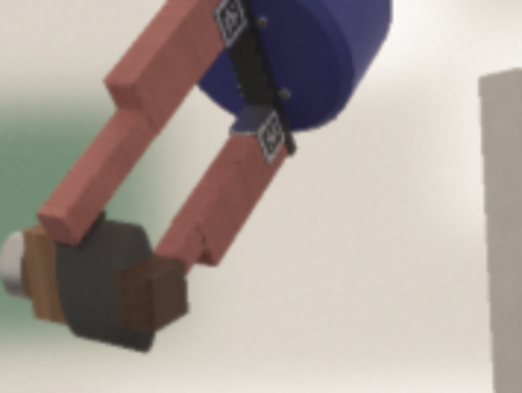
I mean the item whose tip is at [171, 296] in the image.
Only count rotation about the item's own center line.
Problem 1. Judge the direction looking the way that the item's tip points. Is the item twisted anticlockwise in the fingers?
Yes
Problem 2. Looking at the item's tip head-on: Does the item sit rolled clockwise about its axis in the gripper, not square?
Yes
